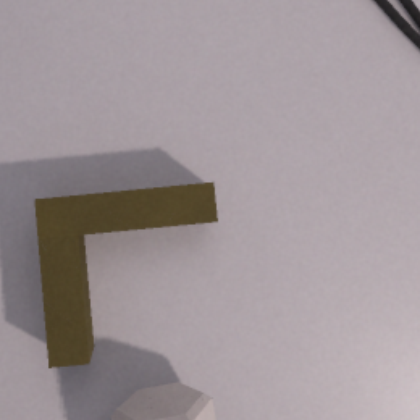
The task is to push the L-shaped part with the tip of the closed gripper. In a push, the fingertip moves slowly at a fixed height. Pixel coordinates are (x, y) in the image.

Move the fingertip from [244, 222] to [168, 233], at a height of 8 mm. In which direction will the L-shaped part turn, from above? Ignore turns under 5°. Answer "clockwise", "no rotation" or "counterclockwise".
no rotation
